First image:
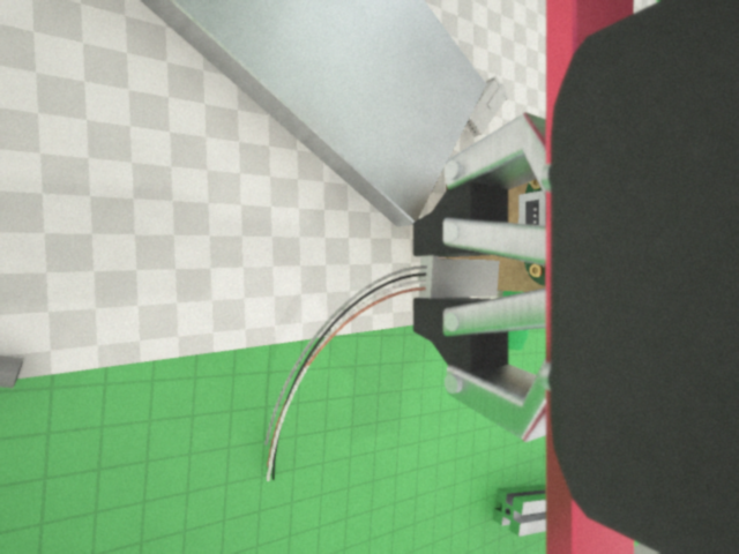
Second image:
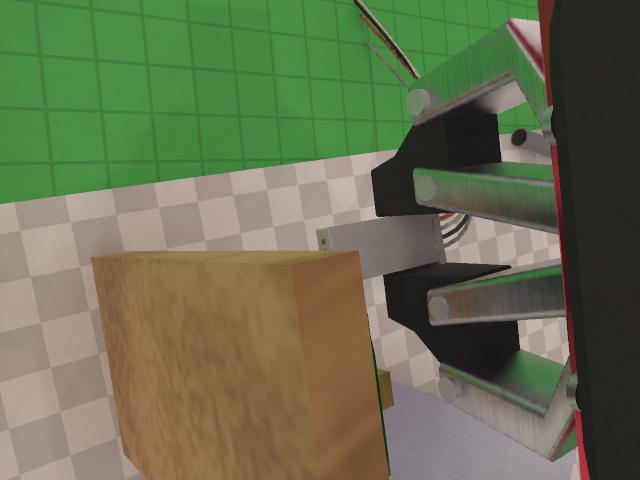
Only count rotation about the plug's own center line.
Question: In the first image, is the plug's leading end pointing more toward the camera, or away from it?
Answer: Away

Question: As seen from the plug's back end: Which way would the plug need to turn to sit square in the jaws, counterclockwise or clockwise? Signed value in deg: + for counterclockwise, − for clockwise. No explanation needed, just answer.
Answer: 5.1
